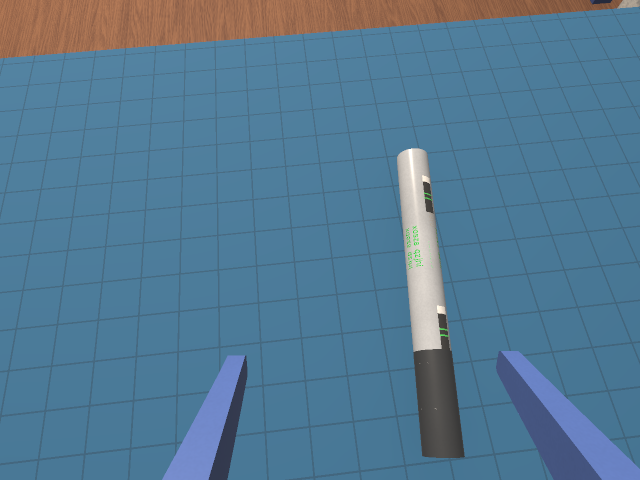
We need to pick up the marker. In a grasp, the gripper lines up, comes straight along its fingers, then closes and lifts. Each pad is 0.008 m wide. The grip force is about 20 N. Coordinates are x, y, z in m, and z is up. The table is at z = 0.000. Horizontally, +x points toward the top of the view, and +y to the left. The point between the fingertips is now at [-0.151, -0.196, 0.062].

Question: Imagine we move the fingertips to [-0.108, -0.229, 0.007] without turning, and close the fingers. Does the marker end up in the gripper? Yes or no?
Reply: Yes

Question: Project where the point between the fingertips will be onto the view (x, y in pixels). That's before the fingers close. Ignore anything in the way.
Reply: [424, 281]

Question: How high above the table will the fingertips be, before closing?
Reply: 0.007 m

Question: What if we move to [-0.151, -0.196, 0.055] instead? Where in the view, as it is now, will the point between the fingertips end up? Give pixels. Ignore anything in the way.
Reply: [370, 364]

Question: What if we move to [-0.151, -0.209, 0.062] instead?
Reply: [416, 361]

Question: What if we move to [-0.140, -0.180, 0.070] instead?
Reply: [319, 320]

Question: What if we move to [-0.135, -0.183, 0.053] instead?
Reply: [330, 316]
